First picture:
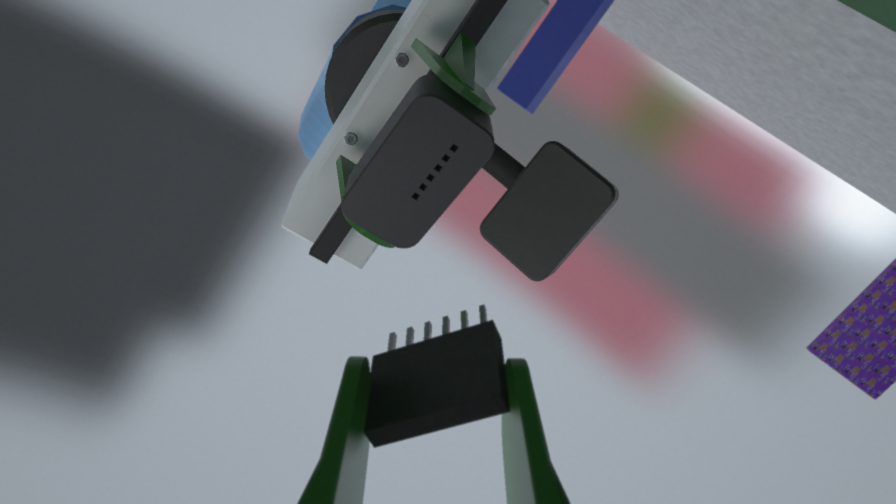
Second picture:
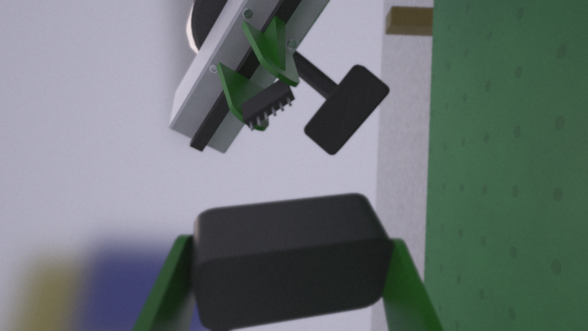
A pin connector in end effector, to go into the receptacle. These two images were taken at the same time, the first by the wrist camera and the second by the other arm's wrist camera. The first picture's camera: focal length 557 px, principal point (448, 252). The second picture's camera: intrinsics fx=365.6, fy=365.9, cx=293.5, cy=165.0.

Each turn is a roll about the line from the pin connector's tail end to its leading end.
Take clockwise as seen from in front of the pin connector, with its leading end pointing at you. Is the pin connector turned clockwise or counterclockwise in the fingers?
clockwise

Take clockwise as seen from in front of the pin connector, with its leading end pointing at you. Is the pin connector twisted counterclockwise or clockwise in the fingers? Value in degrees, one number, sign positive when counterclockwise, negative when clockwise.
-23

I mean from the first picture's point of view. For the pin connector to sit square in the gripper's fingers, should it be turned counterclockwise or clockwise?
clockwise
